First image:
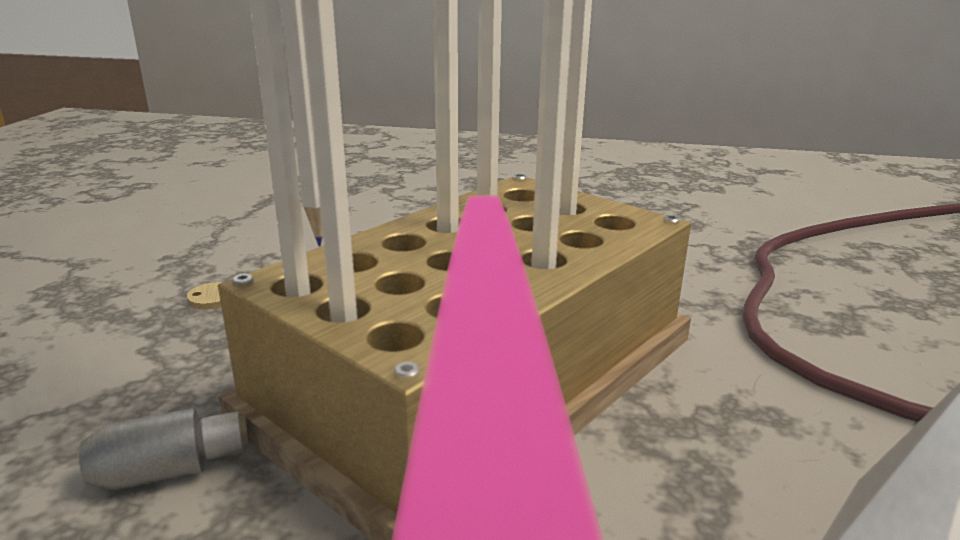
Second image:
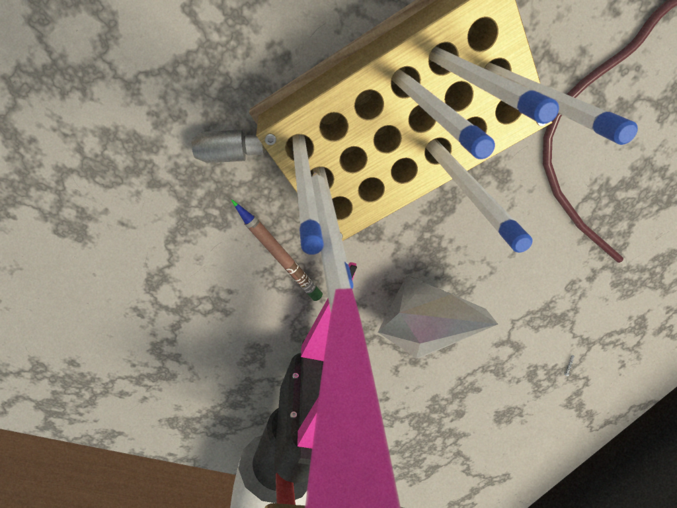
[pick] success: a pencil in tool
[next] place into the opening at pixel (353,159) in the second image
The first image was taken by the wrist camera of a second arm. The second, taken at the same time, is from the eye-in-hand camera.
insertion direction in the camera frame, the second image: [-0.12, -0.53, 0.84]
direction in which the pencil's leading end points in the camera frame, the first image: [0.00, 0.91, 0.41]
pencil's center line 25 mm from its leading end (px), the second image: (318, 191)
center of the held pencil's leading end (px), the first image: (319, 245)
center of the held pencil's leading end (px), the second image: (315, 172)
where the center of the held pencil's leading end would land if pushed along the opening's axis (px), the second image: (313, 162)

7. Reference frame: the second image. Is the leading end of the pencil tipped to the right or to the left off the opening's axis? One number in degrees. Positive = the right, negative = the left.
0
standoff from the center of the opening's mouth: 15 mm

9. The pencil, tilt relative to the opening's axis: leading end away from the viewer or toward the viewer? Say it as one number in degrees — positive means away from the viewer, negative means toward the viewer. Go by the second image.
1
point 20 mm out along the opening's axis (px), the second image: (358, 173)
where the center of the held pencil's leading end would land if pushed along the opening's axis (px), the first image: (324, 293)
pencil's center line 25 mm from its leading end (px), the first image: (310, 160)
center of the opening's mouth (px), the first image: (400, 282)
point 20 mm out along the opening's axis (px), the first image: (397, 221)

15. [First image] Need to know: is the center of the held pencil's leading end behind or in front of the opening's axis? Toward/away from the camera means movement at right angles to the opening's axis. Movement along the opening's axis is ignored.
in front

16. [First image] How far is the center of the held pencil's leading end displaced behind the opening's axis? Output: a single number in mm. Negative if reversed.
-4
